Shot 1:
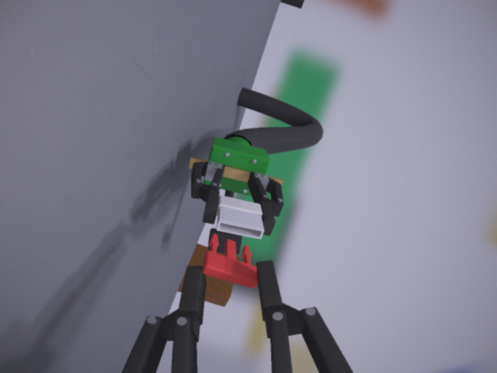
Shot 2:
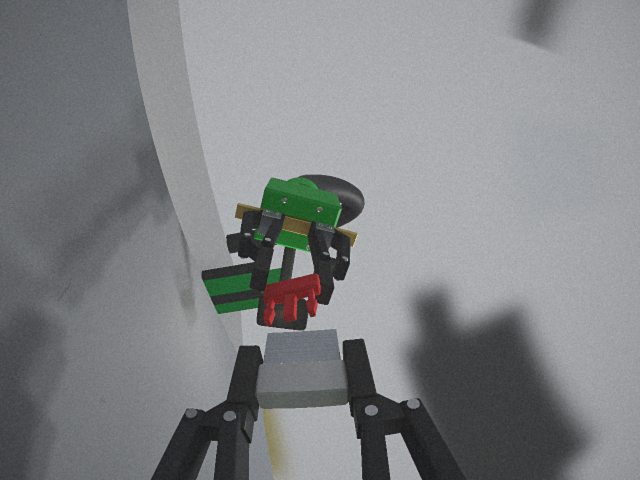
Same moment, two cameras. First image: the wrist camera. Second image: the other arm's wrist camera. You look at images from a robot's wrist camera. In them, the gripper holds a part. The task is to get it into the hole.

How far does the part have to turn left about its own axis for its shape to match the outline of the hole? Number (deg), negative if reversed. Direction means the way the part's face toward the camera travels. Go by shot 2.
-11
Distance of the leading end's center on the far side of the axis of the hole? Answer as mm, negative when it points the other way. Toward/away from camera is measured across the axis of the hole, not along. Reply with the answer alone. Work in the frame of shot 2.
-4.6
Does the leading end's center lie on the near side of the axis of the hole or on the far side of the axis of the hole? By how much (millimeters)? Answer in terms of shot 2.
Near side, 4.6 mm
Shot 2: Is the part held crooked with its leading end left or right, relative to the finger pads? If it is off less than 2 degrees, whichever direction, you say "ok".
ok
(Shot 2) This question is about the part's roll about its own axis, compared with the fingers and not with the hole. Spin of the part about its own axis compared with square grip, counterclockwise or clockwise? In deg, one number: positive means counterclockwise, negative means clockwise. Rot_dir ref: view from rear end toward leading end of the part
-30
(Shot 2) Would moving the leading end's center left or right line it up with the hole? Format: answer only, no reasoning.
Right
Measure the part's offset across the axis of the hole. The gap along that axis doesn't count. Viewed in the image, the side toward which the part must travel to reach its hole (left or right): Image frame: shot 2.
Right
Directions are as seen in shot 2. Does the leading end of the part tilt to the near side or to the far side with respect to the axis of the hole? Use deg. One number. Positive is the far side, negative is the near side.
-1
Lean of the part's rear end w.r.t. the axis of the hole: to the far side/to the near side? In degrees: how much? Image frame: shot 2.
Far side, 1 degree
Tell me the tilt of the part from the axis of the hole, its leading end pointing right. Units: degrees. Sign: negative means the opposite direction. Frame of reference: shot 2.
0
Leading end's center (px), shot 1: [230, 242]
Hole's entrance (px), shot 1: [240, 230]
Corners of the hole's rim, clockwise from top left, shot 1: [220, 222], [262, 231], [259, 237], [218, 229]
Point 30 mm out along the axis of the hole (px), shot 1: [242, 257]
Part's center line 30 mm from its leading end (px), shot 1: [230, 272]
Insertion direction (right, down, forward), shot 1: [-0.07, -0.40, 0.91]
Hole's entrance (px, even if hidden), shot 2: [302, 337]
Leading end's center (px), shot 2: [289, 318]
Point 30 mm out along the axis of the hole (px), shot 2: [302, 303]
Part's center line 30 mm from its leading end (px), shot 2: [291, 288]
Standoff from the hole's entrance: 9.4 mm
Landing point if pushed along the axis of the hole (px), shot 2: [288, 330]
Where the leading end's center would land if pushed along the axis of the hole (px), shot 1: [230, 234]
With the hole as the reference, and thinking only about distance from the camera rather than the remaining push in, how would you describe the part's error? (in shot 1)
Further from the camera than the target
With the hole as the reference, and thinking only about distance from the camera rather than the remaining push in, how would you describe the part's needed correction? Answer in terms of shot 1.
Closer to the camera
